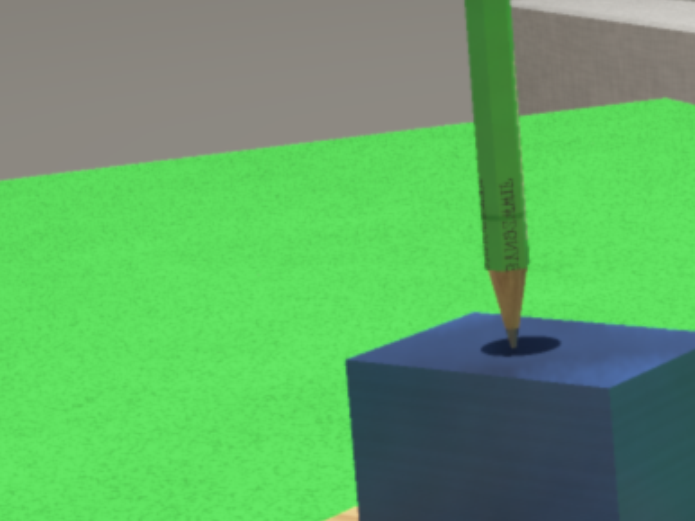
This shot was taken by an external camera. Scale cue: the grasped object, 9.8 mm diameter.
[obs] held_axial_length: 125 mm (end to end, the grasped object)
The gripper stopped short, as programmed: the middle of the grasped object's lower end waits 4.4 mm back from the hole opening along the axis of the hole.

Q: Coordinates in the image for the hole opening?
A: (520, 346)

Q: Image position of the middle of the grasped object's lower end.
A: (513, 347)

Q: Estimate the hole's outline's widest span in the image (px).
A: 81 px

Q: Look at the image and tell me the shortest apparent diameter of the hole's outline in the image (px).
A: 19 px

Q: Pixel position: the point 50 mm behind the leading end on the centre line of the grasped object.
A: (495, 105)

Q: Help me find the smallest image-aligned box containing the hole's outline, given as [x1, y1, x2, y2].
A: [480, 336, 561, 356]

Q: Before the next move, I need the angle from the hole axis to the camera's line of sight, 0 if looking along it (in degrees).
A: 76°

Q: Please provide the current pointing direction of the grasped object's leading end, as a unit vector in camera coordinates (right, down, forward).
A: [0.07, 0.99, 0.07]

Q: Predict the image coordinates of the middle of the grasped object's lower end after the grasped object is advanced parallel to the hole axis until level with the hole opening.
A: (515, 368)

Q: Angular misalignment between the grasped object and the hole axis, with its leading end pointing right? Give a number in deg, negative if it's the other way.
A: 0

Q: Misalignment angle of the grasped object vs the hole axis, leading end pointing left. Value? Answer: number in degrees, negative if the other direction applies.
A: 0

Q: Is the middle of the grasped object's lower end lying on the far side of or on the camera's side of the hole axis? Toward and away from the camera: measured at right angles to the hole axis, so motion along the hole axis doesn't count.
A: Camera's side

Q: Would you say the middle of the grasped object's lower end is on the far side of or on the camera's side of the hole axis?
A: Camera's side
